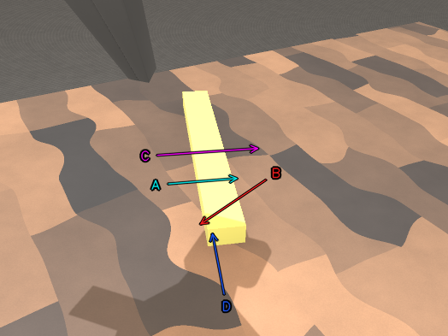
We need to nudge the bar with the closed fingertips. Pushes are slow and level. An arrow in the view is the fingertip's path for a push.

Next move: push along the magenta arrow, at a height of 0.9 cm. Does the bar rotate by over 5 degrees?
Yes.
